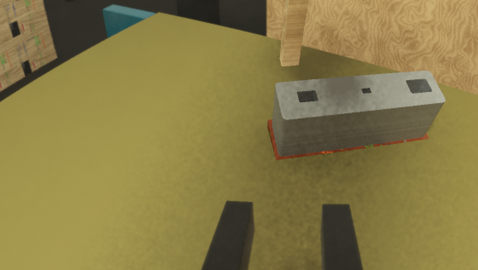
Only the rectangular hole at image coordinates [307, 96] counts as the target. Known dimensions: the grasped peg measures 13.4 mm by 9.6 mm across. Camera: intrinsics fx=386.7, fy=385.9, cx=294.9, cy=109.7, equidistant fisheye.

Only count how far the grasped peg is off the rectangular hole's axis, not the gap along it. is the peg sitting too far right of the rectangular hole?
no

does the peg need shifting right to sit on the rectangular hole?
yes

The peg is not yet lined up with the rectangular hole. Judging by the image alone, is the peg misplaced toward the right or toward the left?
Toward the left

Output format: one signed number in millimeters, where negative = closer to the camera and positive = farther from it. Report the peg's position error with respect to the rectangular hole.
31.2

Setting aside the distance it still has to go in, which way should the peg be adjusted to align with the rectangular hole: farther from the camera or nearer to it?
Nearer

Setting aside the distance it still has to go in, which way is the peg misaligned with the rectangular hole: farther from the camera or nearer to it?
Farther
